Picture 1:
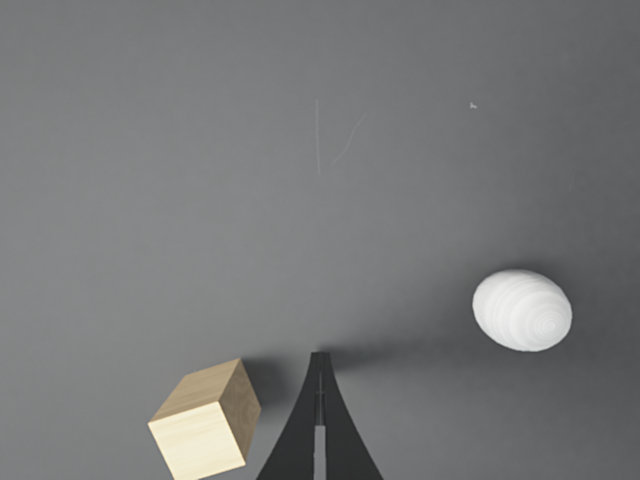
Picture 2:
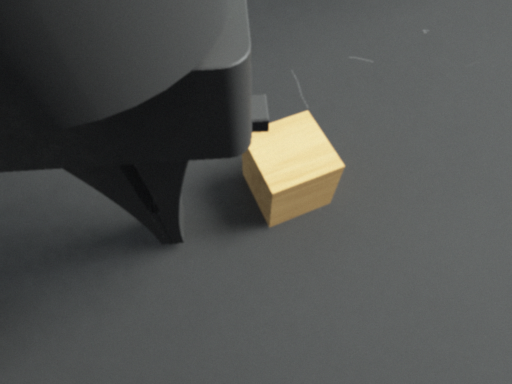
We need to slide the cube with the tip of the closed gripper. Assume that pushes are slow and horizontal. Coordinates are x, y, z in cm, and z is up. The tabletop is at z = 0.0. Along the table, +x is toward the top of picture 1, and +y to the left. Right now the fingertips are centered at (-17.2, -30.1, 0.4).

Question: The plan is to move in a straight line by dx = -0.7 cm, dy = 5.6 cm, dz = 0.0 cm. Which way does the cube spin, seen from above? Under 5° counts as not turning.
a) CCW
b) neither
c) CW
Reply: a

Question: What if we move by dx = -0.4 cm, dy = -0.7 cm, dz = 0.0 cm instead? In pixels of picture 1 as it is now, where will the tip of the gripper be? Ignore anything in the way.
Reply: (332, 371)

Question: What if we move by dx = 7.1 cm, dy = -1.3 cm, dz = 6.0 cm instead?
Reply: (360, 272)
